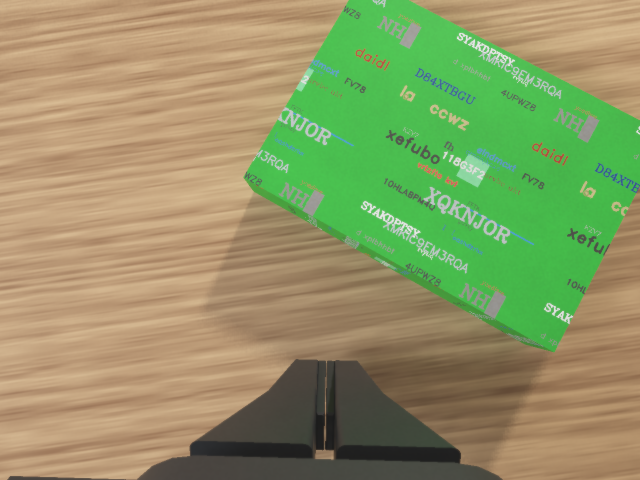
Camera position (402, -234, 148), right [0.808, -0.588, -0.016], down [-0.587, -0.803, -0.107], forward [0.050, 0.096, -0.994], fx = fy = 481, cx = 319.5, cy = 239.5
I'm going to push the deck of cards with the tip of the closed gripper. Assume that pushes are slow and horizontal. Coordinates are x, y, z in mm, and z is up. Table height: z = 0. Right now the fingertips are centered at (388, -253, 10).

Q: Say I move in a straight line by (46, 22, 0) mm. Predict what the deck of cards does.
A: It slides along with almost no turn.

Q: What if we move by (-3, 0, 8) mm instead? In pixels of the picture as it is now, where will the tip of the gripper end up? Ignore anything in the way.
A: (315, 389)

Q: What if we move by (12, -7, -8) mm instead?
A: (374, 367)
